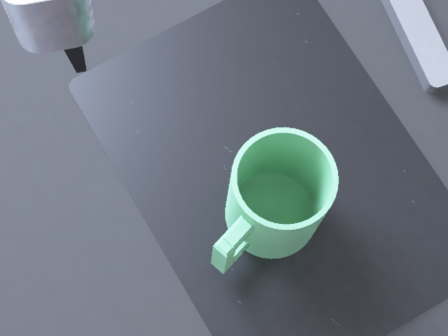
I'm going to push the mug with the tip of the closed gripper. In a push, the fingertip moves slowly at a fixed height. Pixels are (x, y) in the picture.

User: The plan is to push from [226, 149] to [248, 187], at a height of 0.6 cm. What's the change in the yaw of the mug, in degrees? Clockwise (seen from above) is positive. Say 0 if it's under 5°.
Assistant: 0
